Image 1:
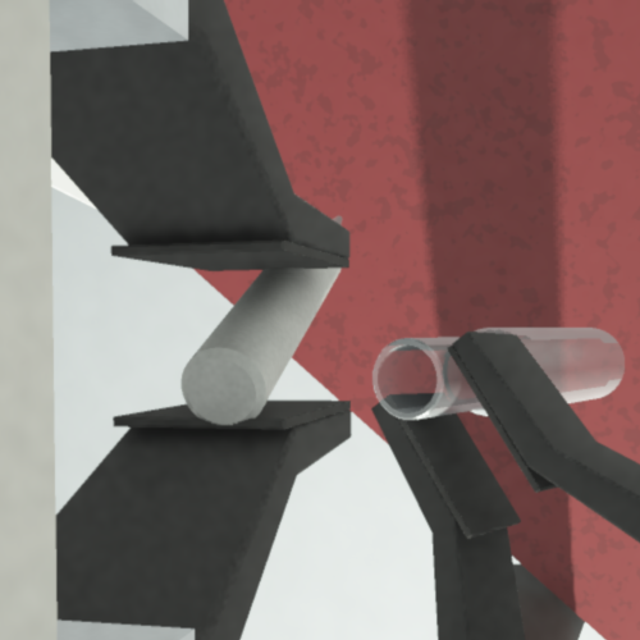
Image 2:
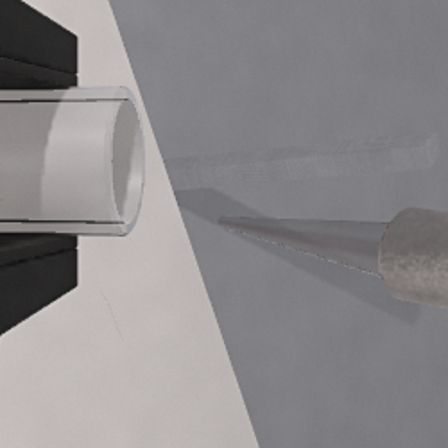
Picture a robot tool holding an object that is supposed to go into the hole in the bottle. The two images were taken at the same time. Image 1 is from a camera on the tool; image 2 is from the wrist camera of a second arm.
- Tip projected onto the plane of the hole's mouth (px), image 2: [192, 220]
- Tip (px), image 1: [338, 219]
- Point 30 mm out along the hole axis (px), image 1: [318, 386]
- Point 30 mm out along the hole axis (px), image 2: [423, 161]

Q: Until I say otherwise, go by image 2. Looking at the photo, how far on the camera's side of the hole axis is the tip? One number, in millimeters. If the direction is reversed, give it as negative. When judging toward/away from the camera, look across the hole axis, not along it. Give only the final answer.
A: -33
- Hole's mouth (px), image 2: [127, 161]
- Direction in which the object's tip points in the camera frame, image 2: [-0.67, -0.10, 0.73]
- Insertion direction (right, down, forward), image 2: [-0.95, 0.00, 0.30]

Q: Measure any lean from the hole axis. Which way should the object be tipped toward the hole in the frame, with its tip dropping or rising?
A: dropping
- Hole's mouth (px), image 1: [406, 379]

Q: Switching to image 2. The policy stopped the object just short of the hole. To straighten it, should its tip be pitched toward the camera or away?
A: Its tip should be pitched toward the camera.

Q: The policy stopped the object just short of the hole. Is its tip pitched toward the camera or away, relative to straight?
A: Its tip is pitched away from the camera.
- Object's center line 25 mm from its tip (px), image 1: [314, 254]

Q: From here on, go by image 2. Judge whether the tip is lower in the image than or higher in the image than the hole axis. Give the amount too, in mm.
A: 7 mm lower
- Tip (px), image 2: [221, 221]
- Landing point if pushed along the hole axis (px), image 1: [349, 220]
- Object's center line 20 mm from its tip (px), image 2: [352, 243]
